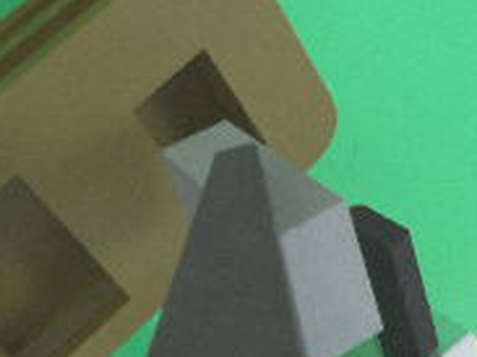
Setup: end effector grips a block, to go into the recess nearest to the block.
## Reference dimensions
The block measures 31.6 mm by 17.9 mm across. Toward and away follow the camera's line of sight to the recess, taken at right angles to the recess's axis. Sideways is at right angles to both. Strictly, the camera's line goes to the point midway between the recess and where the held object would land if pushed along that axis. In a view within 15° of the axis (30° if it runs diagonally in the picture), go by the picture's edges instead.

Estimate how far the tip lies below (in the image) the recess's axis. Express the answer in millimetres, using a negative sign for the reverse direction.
11.0
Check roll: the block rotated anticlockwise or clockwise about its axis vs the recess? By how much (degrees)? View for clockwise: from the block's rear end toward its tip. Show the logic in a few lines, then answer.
Across its tip, its midline runs from (180, 204) to (242, 173)
Matched to the recess, that would run from (185, 212) to (238, 165)
So it's rolled about 16° clockwise
=> 16° clockwise
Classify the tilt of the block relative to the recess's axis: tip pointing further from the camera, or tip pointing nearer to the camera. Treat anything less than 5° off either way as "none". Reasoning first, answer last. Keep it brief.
If it were straight, the block would be seen about 40° from end-on
It's seen about 30° from end-on
Its rear end leans 40 - 30 = 10° nearer to the camera, so its tip points further from the camera
=> further
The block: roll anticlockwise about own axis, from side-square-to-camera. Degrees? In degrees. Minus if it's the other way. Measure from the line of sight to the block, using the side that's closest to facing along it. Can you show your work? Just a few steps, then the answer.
Across its tip, its midline runs from (180, 204) to (242, 173)
Square to the camera, that would run from (189, 216) to (235, 161)
So it's rolled about 26° clockwise
=> -26
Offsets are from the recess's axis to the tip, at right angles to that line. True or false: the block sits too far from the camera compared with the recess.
False
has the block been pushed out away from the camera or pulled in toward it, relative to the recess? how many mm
pulled in toward the camera, 2.5 mm
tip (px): (212, 189)
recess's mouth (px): (203, 128)
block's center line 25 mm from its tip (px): (254, 225)
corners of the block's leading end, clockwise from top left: (160, 150), (224, 119), (260, 225), (200, 256)
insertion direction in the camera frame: [-0.53, -0.30, 0.79]
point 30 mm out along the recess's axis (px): (262, 171)
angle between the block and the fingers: 26°
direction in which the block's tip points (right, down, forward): [-0.43, -0.20, 0.88]
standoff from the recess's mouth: 21.9 mm
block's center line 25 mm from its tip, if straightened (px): (265, 233)
